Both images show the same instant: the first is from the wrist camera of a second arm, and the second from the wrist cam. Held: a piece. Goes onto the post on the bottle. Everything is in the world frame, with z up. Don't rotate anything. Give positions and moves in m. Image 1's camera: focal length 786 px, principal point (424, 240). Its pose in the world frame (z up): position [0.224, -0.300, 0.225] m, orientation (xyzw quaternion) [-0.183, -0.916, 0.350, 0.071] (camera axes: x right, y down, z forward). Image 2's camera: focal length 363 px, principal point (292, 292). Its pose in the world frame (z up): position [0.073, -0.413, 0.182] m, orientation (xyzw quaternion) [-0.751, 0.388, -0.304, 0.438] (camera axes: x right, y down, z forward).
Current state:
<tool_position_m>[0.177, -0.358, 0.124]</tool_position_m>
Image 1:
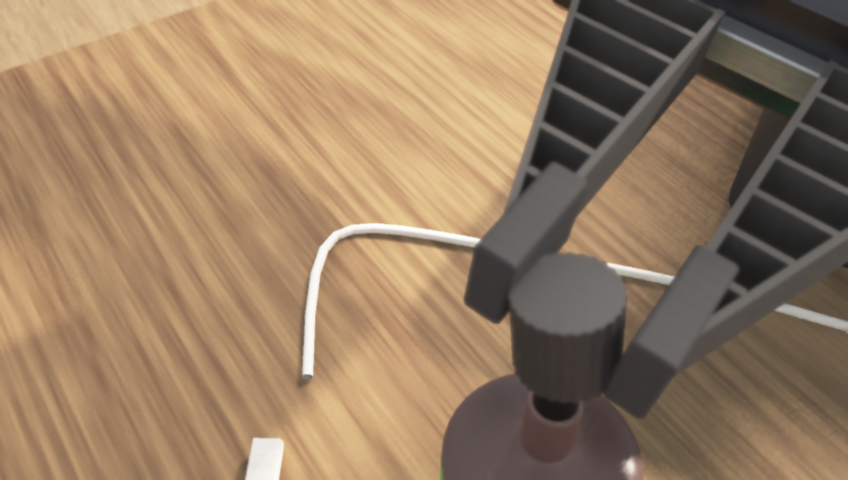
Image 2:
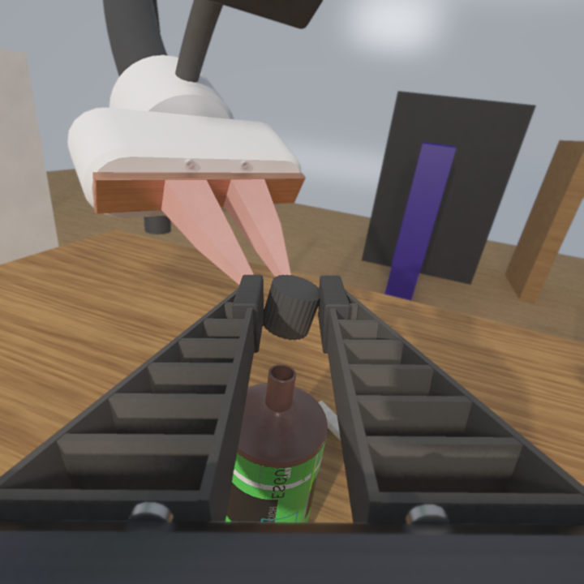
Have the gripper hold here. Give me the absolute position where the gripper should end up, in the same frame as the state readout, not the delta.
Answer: [0.177, -0.358, 0.124]
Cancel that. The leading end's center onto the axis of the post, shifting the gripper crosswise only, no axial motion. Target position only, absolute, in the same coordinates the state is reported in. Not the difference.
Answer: [0.175, -0.361, 0.124]
